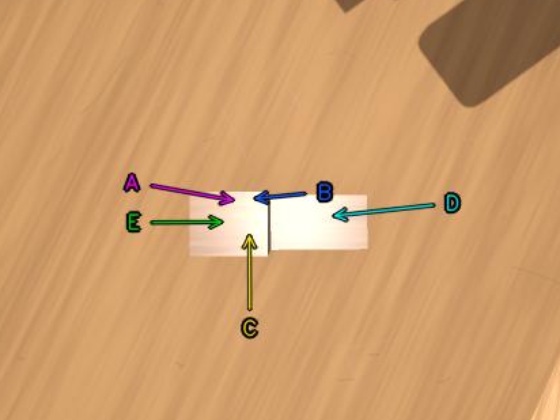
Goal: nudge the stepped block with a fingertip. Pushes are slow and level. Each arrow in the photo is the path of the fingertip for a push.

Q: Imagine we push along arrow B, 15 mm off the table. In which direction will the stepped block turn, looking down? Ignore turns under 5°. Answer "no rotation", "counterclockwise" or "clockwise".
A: counterclockwise

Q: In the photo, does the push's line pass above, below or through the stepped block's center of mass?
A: Above it

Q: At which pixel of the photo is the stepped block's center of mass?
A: (254, 222)

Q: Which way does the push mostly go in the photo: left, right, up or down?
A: left
